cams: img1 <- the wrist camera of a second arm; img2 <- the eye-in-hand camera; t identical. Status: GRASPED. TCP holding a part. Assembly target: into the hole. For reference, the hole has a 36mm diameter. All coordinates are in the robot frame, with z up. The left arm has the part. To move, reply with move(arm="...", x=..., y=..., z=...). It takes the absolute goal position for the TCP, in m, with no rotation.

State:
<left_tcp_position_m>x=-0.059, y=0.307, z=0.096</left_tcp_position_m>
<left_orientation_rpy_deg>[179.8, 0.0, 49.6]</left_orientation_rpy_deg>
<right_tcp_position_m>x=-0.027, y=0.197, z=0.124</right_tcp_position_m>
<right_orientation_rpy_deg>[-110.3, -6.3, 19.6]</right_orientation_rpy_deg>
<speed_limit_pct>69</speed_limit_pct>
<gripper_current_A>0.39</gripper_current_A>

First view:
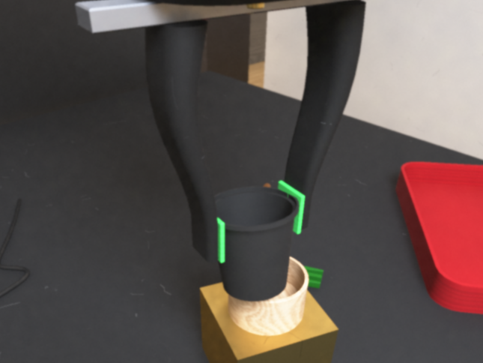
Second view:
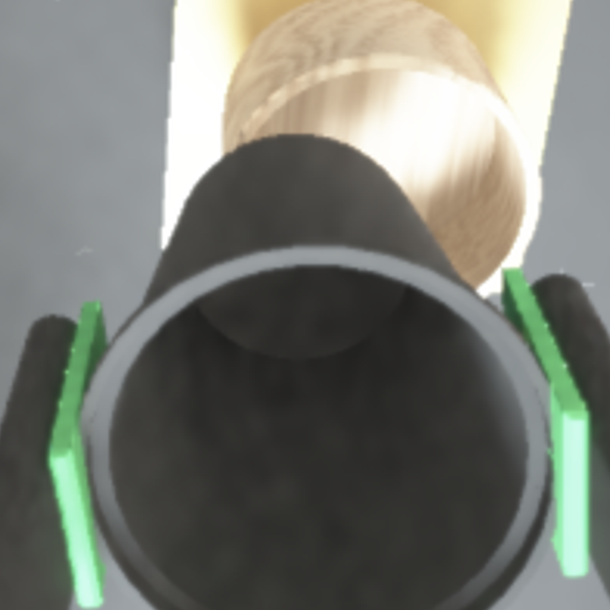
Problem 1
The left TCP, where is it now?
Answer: x=-0.059, y=0.307, z=0.096
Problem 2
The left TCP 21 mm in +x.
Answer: move(arm="left", x=-0.038, y=0.307, z=0.096)
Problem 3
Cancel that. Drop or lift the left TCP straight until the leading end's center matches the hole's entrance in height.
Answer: move(arm="left", x=-0.059, y=0.307, z=0.093)
